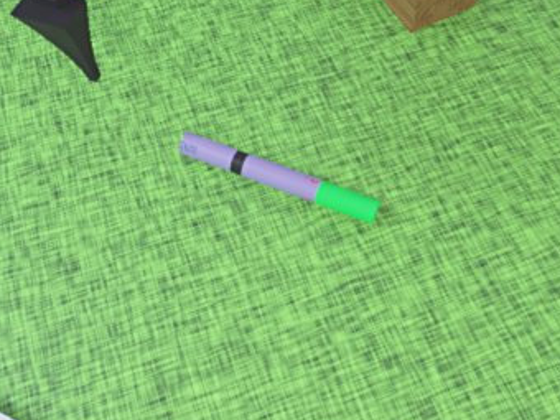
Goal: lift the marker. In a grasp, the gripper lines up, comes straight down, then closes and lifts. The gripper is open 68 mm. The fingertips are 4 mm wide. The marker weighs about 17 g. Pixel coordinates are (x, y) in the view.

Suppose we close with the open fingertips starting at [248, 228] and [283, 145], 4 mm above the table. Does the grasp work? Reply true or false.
true
